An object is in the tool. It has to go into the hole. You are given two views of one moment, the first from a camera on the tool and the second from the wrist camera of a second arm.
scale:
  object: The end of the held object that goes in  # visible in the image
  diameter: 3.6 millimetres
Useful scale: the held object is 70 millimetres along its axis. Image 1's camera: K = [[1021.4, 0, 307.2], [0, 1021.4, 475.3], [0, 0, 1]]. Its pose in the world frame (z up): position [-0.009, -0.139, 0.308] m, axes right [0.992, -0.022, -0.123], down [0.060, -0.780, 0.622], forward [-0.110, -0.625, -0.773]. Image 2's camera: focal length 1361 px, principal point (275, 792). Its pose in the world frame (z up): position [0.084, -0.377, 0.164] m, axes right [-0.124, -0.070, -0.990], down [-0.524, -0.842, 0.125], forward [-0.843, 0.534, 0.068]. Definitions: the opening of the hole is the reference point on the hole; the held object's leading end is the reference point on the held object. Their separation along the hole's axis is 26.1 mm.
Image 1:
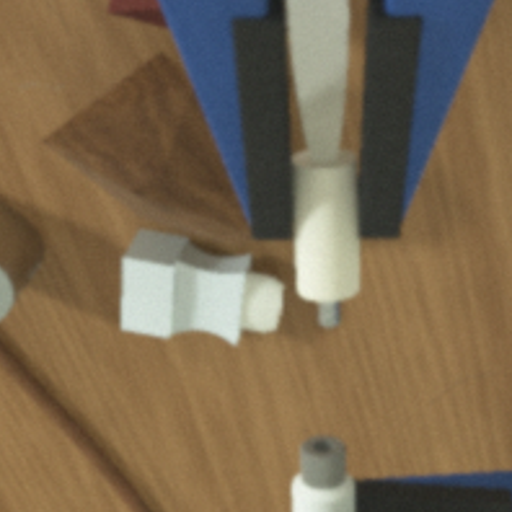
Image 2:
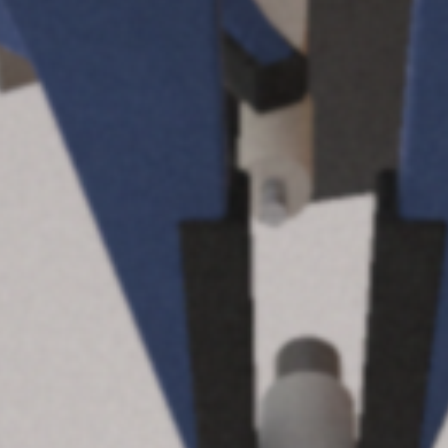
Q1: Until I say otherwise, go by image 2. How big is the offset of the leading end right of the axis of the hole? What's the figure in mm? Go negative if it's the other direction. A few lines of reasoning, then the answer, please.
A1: Leading end at (273, 215), hole at (307, 361)
Gap along the axis ≈ 26.1 mm
Pushed straight in, it lands at (270, 353)
Its miss has a component of 37.6 px left
Scale that way ≈ 8.41 px/mm
Offset = 37.6 / 8.41 = 4.5 mm
Answer: -4.5
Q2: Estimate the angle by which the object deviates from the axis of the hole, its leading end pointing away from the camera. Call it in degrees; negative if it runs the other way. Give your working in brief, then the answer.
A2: Leading end at (273, 215)
50 mm back along its center line: (278, 16)
If it were straight, that would be at (279, 3)
The difference has a component of 12.1 px farther from the camera
At about 6.83 px/mm, that's 12.1 / 6.83 = 1.8 mm
Its back end leans asin(1.8 / 50) = 2° that way, so its leading end points closer to the camera
Answer: -2
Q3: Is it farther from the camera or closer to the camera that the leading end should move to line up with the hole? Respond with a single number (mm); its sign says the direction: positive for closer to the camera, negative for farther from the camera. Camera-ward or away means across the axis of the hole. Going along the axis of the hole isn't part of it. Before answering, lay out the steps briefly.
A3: Image 2: leading end at (273, 215), hole at (307, 361)
Image 1: leading end at (330, 321), hole at (323, 446)
Let g be the gap along the axis, d the offset away from image 2's camera, and s the offset to the right in image 2
s ≈ -4.5 mm
In image 2 it looks 17.9 mm out along the axis: 0.65 g - 0.76 d - 0.02 s = 17.9
In image 1 it looks 1.2 mm across the axis (right is positive): -1.0 d - 0.01 s = 1.2
Solving: g = 26.0 mm, d = -1.2 mm
Answer: -1.2
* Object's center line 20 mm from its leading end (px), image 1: (325, 198)
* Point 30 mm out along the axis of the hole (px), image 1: (322, 288)
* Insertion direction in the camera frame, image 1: [0.01, 0.83, 0.56]
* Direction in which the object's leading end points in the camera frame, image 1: [0.05, 0.83, 0.56]
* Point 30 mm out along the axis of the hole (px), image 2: (308, 204)
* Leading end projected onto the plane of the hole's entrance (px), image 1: (329, 459)
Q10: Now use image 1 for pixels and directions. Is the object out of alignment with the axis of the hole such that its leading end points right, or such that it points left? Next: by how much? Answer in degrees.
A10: 2° right
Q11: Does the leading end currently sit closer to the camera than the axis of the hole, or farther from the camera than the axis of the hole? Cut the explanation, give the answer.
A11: Closer
